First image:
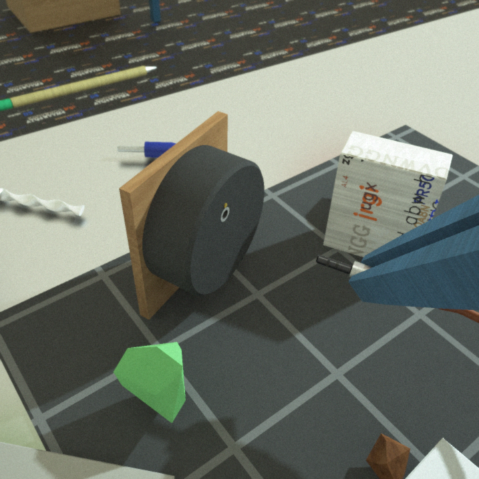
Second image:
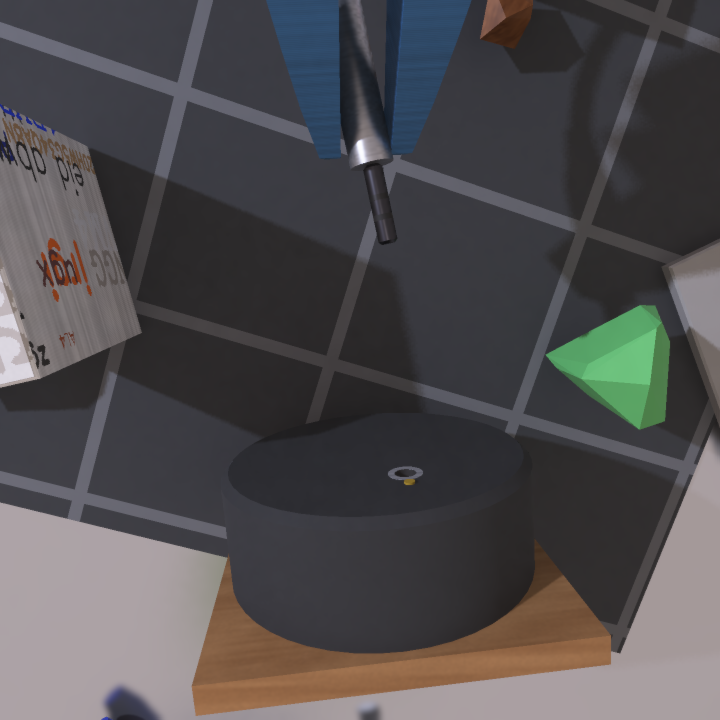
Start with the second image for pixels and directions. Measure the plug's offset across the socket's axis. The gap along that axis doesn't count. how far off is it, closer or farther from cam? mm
farther, 2.6 mm
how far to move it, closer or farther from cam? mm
closer, 2.6 mm
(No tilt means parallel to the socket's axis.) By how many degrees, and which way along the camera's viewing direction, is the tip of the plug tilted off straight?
2° toward the camera
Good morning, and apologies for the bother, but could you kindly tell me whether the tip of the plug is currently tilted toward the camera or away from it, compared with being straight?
Toward
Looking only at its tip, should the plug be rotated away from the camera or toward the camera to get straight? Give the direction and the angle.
Away from the camera, 2°
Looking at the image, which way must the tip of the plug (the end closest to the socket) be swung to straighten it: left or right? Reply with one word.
left
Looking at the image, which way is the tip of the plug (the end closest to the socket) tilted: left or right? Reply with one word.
right
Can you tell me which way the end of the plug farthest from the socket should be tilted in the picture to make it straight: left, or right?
Right
